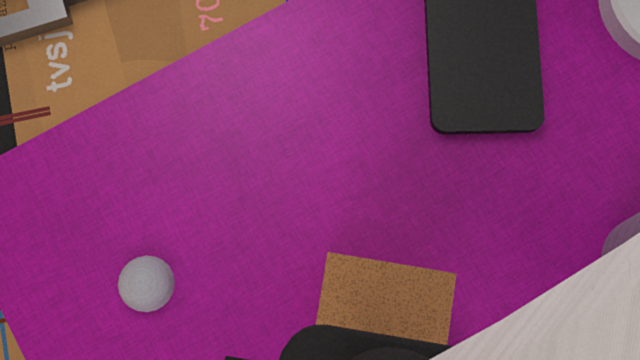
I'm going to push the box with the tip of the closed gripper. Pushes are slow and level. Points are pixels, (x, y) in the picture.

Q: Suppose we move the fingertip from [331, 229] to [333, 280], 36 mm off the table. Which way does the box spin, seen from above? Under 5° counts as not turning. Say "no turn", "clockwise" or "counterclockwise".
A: counterclockwise

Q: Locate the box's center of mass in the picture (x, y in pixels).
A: [378, 304]
